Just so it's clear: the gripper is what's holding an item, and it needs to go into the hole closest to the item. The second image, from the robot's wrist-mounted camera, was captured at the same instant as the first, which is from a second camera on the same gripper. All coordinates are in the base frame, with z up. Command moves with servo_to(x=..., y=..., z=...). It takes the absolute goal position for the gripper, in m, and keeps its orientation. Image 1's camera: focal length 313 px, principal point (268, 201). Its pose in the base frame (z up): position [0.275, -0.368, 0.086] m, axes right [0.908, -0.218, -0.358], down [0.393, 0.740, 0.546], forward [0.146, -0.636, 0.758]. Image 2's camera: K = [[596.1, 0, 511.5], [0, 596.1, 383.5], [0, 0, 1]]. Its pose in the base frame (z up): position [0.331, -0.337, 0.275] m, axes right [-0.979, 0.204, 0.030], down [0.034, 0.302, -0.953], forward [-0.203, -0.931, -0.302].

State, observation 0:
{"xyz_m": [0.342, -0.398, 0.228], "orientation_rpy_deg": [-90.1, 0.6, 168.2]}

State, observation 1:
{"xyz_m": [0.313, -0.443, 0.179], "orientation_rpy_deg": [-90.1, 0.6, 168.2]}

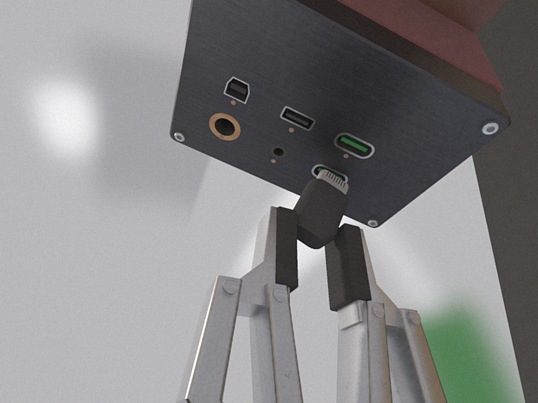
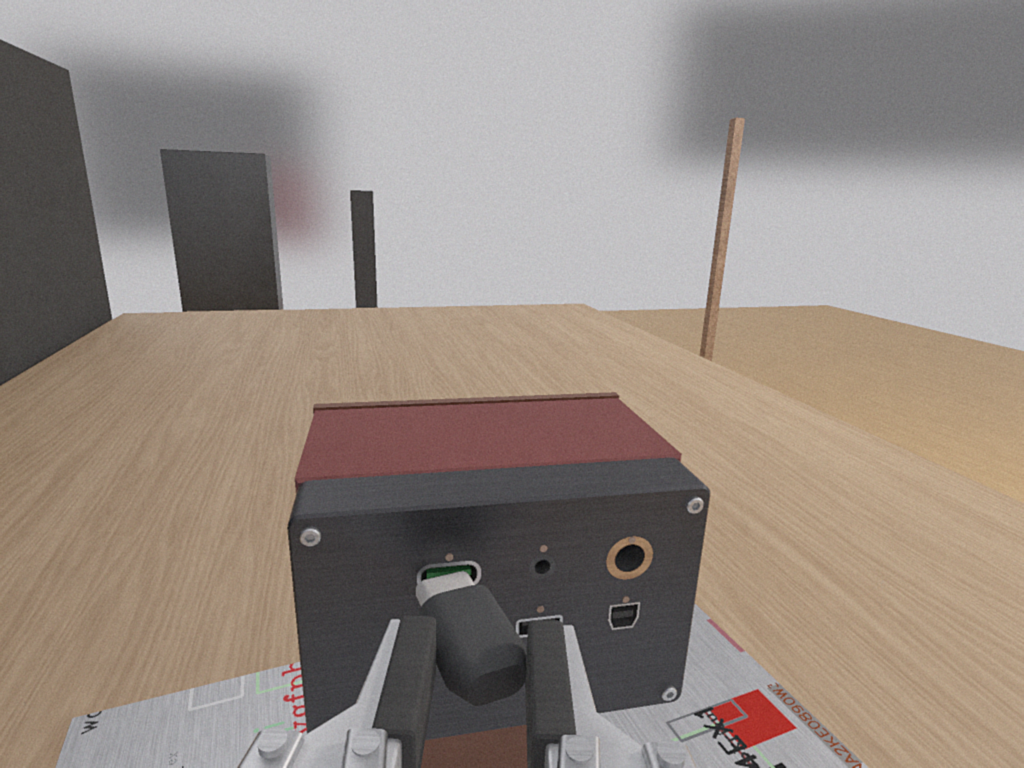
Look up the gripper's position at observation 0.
[0.342, -0.398, 0.228]
